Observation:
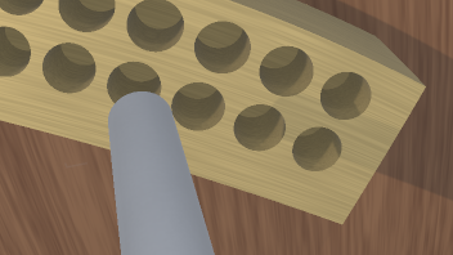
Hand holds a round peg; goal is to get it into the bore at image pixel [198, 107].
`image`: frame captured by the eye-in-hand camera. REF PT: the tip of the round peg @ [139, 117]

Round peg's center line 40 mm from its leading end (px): [163, 238]
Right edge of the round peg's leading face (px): [166, 117]
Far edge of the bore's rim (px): [195, 130]
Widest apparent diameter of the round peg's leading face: 54 px
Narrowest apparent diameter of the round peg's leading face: 46 px

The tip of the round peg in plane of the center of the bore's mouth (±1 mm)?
No
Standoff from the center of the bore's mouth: 25.4 mm
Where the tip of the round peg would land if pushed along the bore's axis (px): [148, 77]

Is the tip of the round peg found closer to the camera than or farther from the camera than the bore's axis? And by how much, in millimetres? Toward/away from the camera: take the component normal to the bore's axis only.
Closer, 7.2 mm

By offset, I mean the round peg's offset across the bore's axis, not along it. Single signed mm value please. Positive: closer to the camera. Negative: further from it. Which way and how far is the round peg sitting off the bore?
7.2

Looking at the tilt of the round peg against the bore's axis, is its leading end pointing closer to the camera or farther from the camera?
Closer

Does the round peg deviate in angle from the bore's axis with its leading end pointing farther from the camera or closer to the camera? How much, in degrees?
Closer, 3°

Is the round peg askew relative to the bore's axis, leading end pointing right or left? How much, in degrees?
Left, 10°

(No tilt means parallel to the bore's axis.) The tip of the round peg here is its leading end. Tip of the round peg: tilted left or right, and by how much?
Left by 10°
